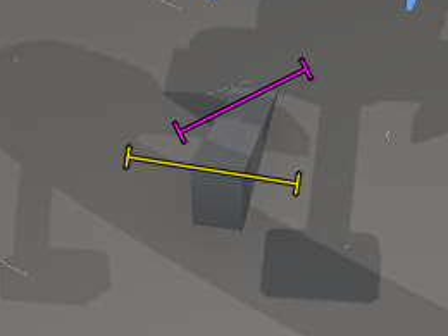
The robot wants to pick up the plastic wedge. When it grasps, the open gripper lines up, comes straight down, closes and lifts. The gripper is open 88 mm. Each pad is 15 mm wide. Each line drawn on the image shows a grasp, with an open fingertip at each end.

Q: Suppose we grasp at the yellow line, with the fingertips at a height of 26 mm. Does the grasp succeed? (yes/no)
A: yes
